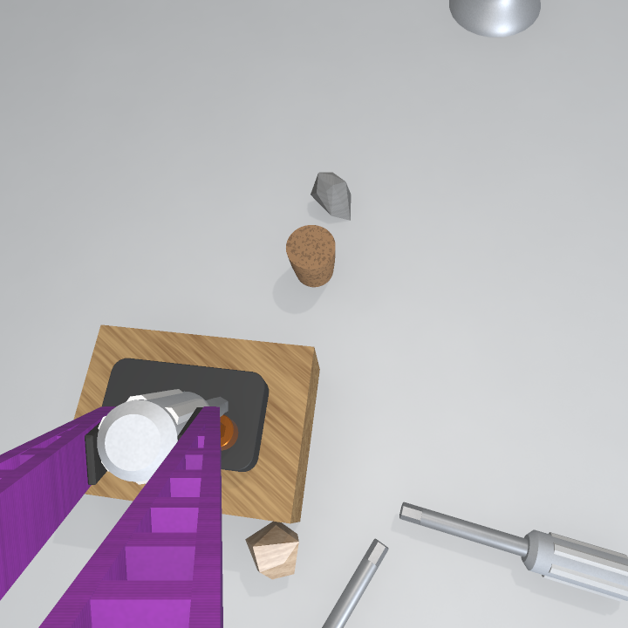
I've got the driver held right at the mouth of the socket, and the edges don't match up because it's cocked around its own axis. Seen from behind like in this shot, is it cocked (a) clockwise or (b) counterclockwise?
b

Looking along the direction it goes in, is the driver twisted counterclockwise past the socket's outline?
Yes.

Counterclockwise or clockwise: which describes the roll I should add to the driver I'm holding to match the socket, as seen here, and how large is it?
Clockwise, 7°.

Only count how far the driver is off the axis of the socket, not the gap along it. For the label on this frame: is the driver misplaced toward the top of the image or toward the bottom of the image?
Top

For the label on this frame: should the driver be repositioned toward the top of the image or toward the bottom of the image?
Bottom

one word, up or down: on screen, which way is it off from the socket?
up

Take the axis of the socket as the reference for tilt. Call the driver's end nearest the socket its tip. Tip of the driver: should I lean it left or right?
Right.

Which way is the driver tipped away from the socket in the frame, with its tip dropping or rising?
rising

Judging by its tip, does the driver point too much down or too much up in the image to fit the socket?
up

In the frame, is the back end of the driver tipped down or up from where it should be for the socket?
down

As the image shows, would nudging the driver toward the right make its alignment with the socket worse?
Yes
